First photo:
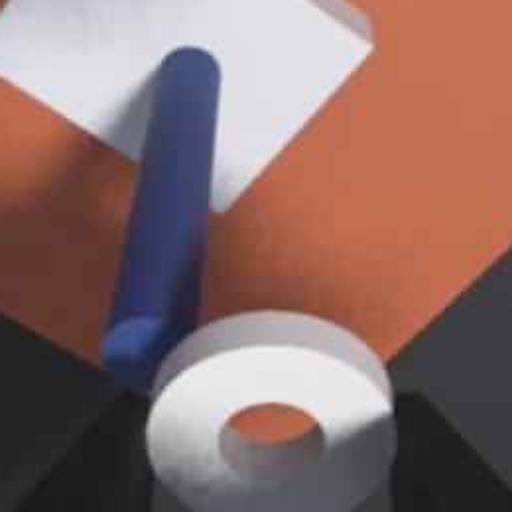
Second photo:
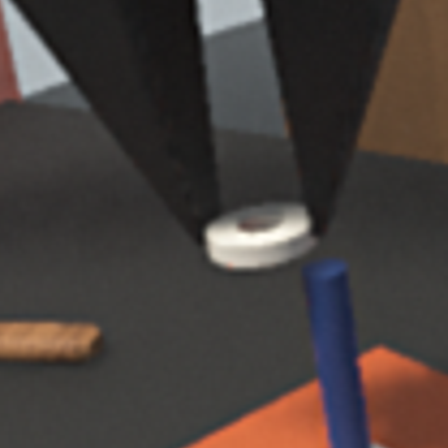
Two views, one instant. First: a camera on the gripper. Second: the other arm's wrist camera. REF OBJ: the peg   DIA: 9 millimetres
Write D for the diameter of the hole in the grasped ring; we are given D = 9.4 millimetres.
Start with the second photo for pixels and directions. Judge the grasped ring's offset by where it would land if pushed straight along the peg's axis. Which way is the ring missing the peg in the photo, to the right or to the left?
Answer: It's missing it to the left.
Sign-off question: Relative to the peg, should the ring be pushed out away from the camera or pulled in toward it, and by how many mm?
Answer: In toward the camera, 4.3 mm
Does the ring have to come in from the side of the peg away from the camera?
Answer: Yes
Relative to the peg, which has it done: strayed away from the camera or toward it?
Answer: away
